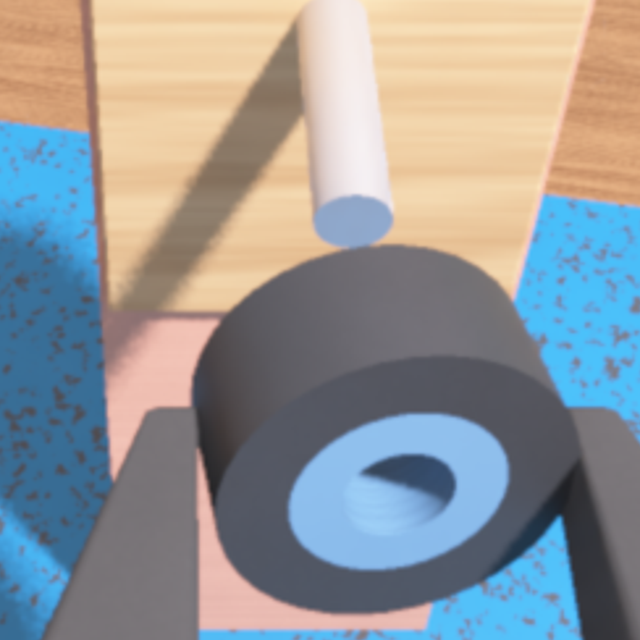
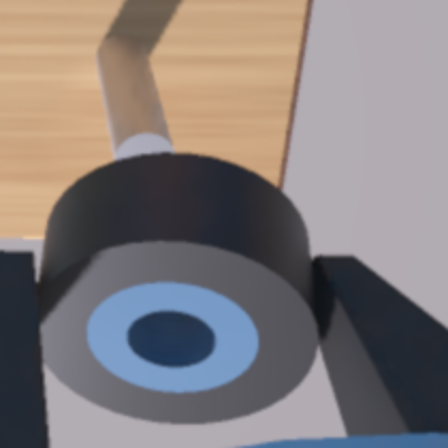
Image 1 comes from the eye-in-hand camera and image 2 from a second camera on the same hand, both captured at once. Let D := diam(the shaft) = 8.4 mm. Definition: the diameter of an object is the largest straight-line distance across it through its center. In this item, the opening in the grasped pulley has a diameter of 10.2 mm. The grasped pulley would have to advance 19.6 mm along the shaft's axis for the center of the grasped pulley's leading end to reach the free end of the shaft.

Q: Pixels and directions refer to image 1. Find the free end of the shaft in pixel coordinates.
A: [353, 221]
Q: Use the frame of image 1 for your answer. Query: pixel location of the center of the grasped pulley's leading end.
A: [356, 373]
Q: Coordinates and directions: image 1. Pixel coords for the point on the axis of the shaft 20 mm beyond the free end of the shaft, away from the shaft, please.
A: [370, 379]
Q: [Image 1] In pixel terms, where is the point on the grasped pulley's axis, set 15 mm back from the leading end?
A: [398, 492]
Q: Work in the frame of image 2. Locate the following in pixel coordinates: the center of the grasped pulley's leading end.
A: [174, 244]
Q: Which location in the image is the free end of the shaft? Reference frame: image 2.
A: [145, 159]
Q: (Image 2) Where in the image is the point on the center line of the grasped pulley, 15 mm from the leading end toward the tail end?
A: [171, 337]
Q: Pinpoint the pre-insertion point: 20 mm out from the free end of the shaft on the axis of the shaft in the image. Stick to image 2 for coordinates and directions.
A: [164, 242]
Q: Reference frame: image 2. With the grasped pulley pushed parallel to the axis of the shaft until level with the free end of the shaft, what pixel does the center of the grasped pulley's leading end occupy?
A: [154, 162]
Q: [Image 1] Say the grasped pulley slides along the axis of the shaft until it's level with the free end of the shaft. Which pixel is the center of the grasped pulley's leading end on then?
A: [341, 218]
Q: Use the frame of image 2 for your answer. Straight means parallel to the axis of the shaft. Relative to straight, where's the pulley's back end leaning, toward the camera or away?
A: It's leaning away from the camera.
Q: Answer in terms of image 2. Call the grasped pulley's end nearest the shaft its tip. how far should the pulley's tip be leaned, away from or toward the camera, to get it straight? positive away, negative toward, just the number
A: +8.4°
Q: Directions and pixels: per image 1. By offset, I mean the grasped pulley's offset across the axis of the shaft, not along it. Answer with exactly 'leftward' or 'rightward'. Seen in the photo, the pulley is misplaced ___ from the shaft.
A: leftward
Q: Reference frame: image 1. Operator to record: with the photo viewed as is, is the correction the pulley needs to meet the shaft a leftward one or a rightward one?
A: Rightward
